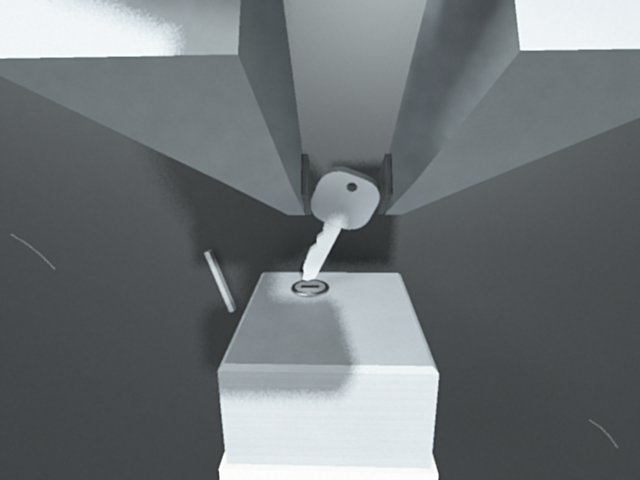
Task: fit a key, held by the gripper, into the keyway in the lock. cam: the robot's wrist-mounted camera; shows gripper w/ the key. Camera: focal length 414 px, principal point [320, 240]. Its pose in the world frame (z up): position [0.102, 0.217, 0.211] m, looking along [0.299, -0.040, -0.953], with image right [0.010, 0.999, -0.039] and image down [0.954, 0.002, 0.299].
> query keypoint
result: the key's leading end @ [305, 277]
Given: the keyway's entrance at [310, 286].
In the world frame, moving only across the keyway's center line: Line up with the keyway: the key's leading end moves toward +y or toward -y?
+y
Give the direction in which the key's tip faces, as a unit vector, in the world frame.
[0.85, -0.37, -0.37]
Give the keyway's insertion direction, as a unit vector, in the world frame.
[1.00, 0.00, 0.00]
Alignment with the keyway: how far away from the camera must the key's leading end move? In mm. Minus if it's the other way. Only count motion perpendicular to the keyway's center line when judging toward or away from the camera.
-0.7
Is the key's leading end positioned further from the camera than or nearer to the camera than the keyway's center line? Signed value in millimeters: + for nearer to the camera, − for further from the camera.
-0.7
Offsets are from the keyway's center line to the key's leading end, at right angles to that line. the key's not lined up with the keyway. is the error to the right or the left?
to the left
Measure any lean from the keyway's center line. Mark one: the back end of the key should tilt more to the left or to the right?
left
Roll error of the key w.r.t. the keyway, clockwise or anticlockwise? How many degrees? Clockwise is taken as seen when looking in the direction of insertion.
Unclear from this view: somewhere between 20° clockwise and 8° anticlockwise. I'd look again from closer, or from another side.
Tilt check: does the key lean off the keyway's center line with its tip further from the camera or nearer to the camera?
Further
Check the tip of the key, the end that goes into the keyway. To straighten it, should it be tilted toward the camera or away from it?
Toward the camera
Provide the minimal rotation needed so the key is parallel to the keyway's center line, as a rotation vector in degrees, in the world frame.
[0, -22, 22]
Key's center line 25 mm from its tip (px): [325, 238]
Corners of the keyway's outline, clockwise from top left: [301, 284], [319, 285], [319, 288], [300, 287]
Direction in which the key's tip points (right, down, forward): [-0.35, 0.70, 0.62]
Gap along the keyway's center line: 4.0 mm
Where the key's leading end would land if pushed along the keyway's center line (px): [305, 285]
